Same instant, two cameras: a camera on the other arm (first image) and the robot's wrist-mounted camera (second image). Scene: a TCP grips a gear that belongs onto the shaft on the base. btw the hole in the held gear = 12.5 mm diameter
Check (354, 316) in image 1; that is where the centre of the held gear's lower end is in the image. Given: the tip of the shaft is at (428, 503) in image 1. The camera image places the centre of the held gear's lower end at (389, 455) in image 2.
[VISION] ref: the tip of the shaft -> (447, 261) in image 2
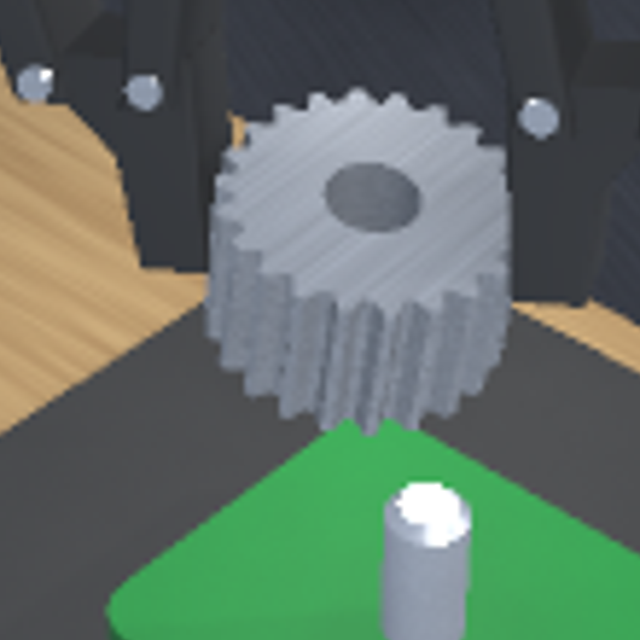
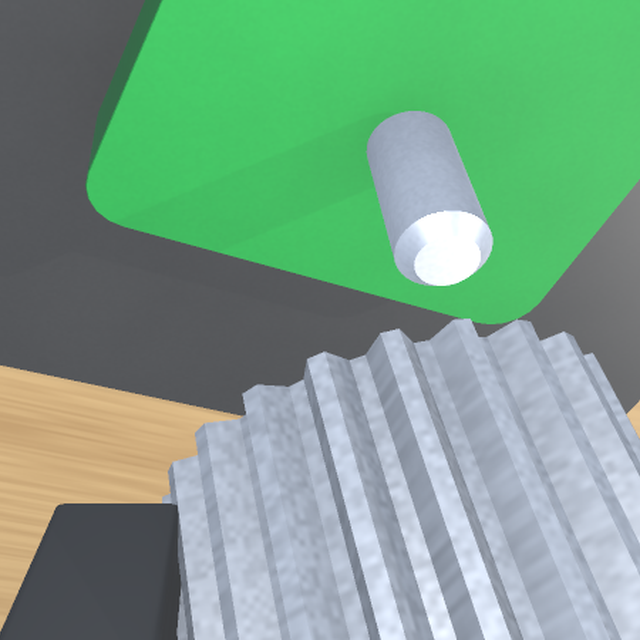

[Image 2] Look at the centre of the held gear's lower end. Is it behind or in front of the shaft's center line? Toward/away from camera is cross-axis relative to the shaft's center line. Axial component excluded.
In front
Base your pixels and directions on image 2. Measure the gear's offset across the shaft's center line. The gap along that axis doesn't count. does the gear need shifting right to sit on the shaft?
yes
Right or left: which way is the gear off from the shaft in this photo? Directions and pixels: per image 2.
It's off to the left.
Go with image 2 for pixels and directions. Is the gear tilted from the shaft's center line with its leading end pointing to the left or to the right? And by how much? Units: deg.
Left, 5.1°
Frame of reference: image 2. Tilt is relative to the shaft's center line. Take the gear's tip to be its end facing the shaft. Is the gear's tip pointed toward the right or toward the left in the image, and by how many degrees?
Toward the left, 5.1°
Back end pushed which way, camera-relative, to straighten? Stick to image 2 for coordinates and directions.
Toward the camera.
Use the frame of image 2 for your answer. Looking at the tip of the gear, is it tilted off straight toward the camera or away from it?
Toward
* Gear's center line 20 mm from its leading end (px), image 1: (370, 211)
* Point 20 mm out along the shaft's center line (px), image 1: (434, 389)
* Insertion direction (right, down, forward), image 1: [-0.01, 0.85, 0.52]
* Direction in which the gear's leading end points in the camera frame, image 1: [-0.09, 0.74, 0.66]
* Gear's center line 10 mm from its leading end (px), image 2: (426, 573)
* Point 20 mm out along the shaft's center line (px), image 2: (495, 403)
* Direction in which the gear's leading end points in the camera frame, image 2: [-0.24, -0.65, 0.72]
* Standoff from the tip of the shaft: 26.9 mm
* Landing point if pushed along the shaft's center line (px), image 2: (347, 246)
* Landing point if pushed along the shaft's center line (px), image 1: (350, 470)
